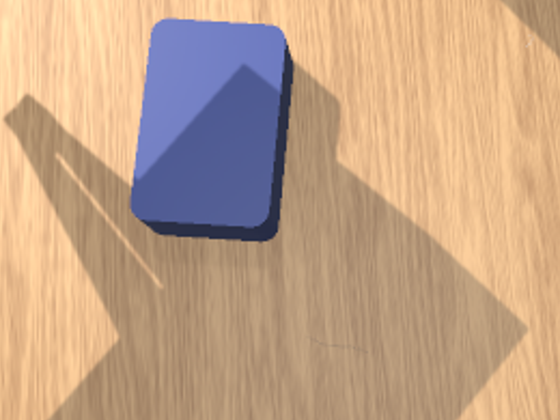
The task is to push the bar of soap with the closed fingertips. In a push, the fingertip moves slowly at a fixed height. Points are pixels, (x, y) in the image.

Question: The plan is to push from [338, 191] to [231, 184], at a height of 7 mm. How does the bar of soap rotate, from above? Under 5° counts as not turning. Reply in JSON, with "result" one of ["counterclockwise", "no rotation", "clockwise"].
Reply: {"result": "clockwise"}
